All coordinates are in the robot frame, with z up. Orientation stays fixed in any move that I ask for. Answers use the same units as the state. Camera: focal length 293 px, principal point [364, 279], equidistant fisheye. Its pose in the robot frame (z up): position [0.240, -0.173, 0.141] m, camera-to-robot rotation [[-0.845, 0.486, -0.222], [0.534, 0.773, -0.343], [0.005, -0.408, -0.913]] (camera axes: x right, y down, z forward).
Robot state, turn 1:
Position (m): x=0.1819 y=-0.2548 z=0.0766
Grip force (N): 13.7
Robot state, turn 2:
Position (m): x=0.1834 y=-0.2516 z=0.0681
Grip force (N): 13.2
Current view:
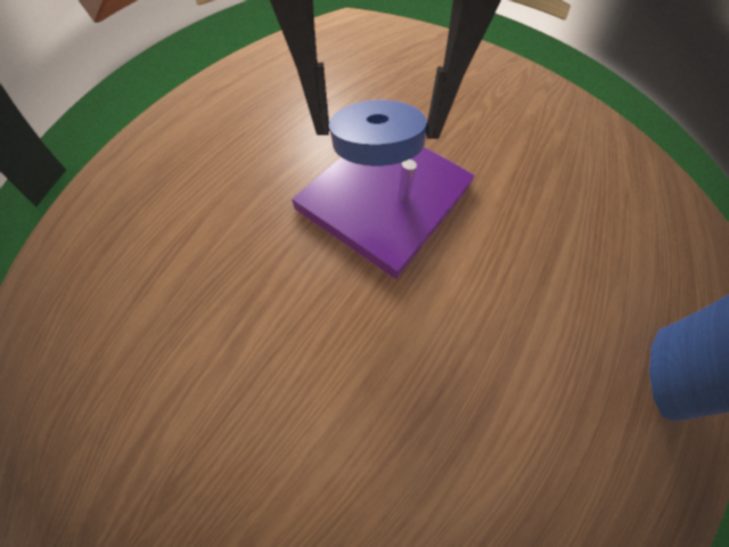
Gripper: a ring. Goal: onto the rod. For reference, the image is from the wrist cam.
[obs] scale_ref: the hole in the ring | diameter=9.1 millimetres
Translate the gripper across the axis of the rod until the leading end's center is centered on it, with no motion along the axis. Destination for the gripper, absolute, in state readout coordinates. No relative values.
x=0.1623 y=-0.2529 z=0.0681
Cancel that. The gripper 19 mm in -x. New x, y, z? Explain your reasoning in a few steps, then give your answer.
Now at x=0.1834 y=-0.2516 z=0.0681
Move by x=-0.0190 y=0.0000 z=0.0000
x: 0.1834 - 0.0190 = 0.1644
y: -0.2516 + 0.0000 = -0.2516
z: 0.0681 + 0.0000 = 0.0681
Answer: x=0.1644 y=-0.2516 z=0.0681
